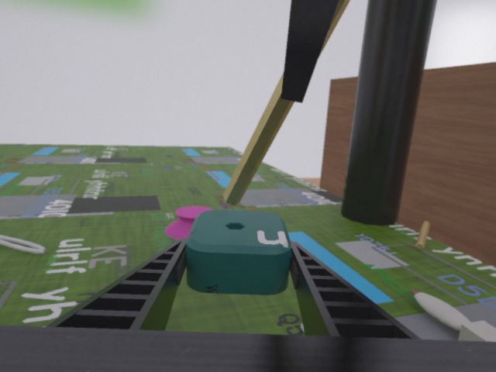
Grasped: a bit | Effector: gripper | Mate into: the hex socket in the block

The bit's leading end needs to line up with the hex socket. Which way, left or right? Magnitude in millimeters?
1.9 mm right

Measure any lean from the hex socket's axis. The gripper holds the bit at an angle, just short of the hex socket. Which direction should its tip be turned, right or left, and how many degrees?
Right, 19 degrees

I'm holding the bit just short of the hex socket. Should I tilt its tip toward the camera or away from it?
Toward the camera.

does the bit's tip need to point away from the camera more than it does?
no

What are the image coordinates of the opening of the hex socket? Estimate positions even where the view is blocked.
(235, 225)

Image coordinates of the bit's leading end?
(230, 199)

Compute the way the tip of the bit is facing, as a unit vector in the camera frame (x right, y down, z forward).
[-0.38, 0.69, 0.61]

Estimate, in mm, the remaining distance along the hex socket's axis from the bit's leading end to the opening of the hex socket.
9.1 mm

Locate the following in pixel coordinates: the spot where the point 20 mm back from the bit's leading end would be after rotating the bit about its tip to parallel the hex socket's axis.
(232, 142)

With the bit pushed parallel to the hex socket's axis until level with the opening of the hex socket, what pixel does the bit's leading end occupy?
(230, 223)
